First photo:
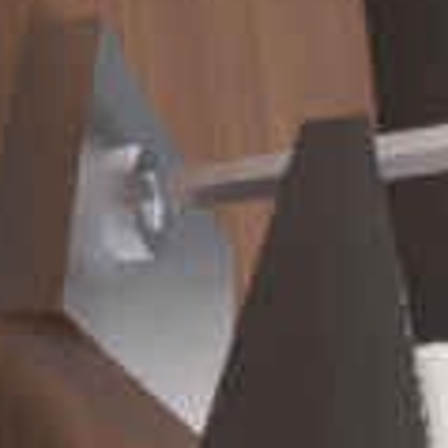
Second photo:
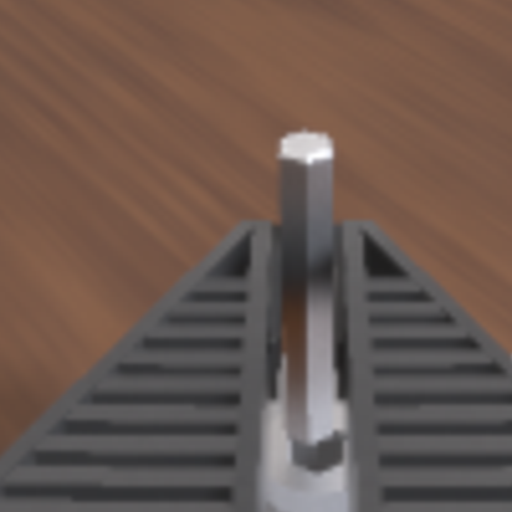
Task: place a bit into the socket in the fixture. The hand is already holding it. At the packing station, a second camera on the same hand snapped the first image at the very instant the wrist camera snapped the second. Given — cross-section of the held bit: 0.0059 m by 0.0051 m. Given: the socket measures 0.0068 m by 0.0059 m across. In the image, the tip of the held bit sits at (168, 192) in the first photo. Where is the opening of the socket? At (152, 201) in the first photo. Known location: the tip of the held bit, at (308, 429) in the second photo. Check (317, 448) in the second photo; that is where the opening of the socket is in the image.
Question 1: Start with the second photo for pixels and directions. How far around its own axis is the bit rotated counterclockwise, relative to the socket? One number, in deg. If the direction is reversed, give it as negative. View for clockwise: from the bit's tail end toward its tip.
0
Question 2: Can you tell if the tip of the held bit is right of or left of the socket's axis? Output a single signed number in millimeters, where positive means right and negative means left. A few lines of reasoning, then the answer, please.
Tip at (308, 429), socket at (317, 448)
Gap along the axis ≈ 2.4 mm
Pushed straight in, it lands at (308, 444)
Its miss has a component of 9.2 px left
Scale that way ≈ 8.88 px/mm
Offset = 9.2 / 8.88 = 1.0 mm
=> -1.0
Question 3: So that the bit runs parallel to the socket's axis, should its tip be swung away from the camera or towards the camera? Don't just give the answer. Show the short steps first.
If it were straight, the bit would be seen about 45° from end-on
It's seen about 49° from end-on
Its tail end leans 49 - 45 = 4° away from the camera, so its tip points towards the camera
=> away
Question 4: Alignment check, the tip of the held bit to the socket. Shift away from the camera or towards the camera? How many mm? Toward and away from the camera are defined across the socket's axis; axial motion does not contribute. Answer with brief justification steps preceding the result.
The second photo: tip at (308, 429), socket at (317, 448)
The first photo: tip at (168, 192), socket at (152, 201)
Let g be the gap along the axis, d the offset away from the second photo's camera, and s the offset to the right in the second photo
s ≈ -1.0 mm
In the second photo it looks 2.1 mm out along the axis: 0.7 g + 0.72 d = 2.1
In the first photo it looks -1.0 mm across the axis (down is positive): -0.87 d + 0.5 s = -1.0
Solving: g = 2.4 mm, d = 0.6 mm
=> towards, 0.6 mm
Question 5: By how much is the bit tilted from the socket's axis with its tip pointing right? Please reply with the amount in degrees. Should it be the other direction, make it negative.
0
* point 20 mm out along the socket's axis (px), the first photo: (311, 187)
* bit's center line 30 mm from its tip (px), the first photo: (411, 153)
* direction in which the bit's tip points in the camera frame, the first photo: [-0.98, 0.17, 0.11]
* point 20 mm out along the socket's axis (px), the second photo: (319, 311)
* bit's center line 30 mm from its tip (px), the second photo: (306, 197)
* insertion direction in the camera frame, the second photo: [0.00, 0.80, 0.60]
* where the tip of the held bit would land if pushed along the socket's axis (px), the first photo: (149, 193)
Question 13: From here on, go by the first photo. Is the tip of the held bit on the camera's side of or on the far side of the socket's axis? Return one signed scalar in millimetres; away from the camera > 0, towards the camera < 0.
-0.6
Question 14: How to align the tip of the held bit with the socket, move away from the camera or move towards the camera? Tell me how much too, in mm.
away, 0.6 mm
